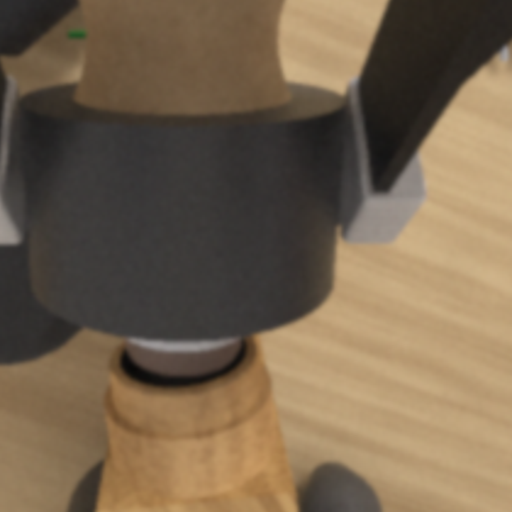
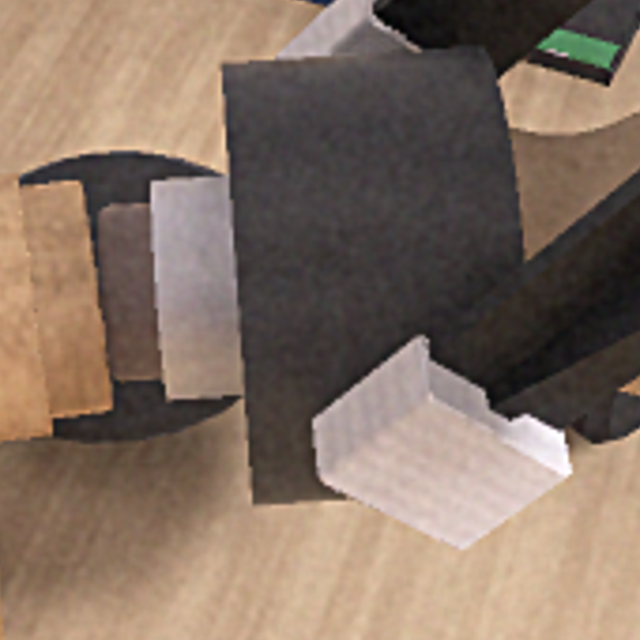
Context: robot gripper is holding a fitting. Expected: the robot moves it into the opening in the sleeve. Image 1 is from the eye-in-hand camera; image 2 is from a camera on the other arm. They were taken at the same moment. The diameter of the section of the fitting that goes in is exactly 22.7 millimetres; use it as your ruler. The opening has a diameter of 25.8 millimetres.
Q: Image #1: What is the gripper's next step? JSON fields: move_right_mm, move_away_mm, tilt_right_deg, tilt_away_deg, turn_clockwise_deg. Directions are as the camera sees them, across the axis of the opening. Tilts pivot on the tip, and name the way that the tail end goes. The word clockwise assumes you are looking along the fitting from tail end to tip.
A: {"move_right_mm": -0.1, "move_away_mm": -0.1, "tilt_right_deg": -6, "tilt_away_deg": 2, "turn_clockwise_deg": 0}
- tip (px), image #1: [182, 346]
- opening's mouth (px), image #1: [183, 352]
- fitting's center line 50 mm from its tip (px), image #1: [182, 95]
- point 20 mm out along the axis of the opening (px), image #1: [171, 258]
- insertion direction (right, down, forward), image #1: [0.11, 0.96, 0.25]
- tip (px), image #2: [106, 294]
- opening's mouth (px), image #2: [96, 294]
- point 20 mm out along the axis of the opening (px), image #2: [249, 273]
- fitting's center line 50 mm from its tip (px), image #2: [492, 266]
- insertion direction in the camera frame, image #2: [-0.99, 0.14, -0.10]
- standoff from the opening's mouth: 1 mm
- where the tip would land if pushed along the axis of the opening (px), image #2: [96, 295]
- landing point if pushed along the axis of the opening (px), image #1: [183, 352]
